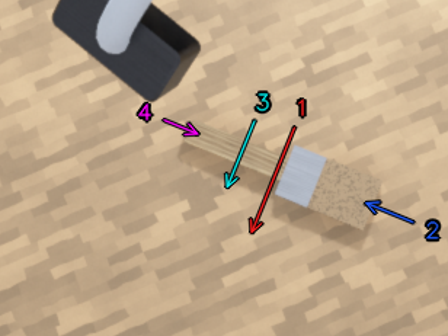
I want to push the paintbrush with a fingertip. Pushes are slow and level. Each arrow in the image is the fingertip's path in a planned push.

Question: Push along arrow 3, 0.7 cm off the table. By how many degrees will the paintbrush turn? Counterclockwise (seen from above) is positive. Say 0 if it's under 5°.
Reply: 35
